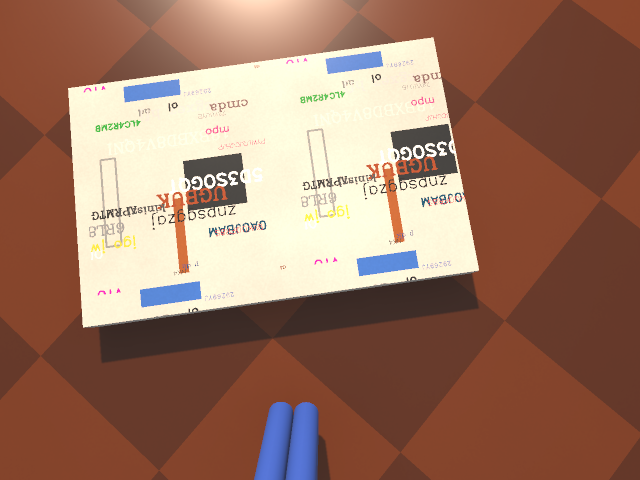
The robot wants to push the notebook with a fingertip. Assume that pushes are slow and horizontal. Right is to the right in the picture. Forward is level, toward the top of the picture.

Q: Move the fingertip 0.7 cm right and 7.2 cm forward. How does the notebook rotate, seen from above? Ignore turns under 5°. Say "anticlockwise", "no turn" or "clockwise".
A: anticlockwise

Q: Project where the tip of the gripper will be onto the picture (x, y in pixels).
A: [317, 212]

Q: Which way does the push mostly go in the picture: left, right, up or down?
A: up

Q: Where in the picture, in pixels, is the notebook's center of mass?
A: [267, 180]

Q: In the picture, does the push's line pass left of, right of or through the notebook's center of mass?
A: Right of it
